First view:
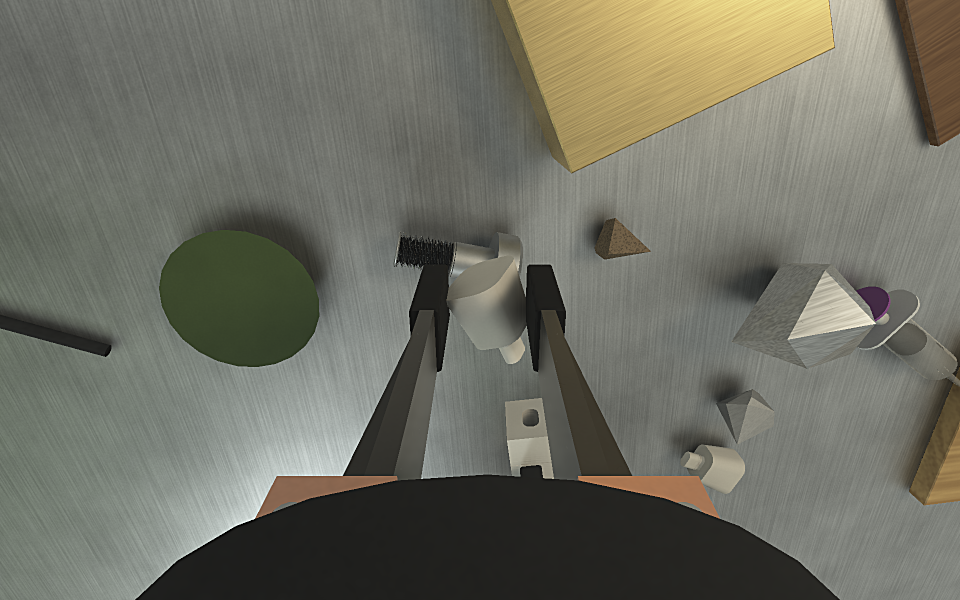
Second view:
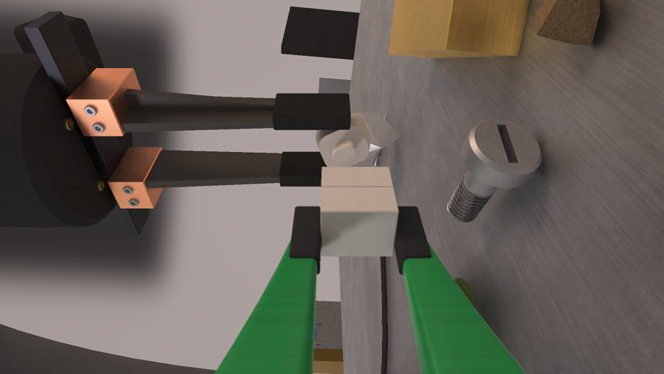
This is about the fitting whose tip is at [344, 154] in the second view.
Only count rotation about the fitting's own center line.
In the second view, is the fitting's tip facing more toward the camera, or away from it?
toward
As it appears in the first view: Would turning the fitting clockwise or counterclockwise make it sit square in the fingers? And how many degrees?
24° counterclockwise
